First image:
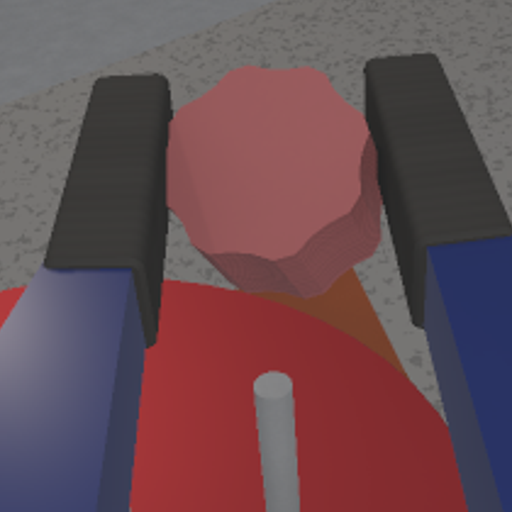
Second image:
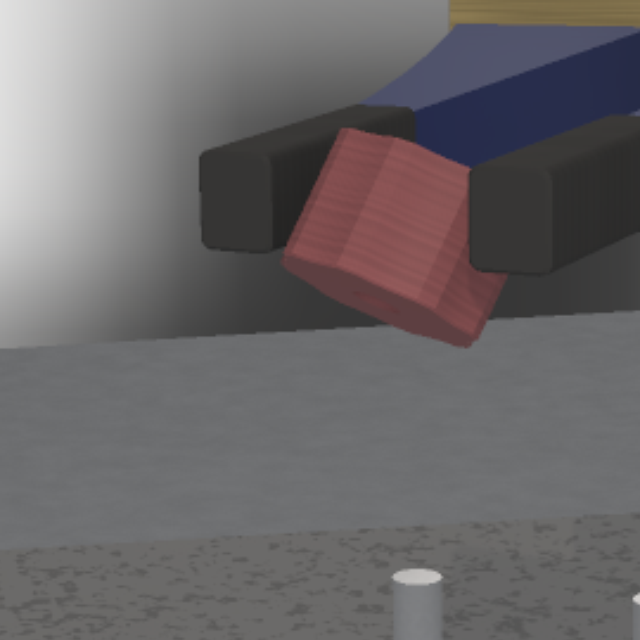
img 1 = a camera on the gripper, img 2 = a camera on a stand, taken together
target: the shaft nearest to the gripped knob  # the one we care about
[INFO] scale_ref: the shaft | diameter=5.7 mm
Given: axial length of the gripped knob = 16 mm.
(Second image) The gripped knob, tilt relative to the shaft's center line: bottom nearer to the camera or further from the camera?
Nearer
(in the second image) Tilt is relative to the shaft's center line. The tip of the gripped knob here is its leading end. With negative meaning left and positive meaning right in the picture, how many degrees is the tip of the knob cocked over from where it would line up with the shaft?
-25°
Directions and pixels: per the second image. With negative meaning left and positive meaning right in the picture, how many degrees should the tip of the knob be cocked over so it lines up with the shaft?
25°
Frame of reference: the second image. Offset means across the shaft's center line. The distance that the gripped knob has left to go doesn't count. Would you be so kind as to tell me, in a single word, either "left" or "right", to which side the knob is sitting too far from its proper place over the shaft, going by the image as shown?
left
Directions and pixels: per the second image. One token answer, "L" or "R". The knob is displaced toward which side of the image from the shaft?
L
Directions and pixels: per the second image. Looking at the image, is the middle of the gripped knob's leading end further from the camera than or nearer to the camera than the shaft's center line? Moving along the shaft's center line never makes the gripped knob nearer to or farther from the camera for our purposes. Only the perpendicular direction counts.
Further
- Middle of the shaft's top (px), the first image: [272, 385]
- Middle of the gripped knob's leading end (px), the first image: [292, 207]
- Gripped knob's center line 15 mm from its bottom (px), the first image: [262, 161]
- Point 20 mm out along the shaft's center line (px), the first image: [264, 287]
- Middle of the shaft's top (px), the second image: [417, 576]
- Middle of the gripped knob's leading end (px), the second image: [376, 302]
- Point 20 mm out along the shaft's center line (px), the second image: [414, 411]
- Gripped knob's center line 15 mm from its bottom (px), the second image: [430, 185]
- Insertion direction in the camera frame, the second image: [0.06, 0.97, 0.23]
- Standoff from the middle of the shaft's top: 32.7 mm
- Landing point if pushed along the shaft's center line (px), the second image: [381, 572]
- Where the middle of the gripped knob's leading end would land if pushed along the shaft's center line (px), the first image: [302, 380]
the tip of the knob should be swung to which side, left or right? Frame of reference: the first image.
left
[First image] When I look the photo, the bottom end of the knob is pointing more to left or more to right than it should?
right
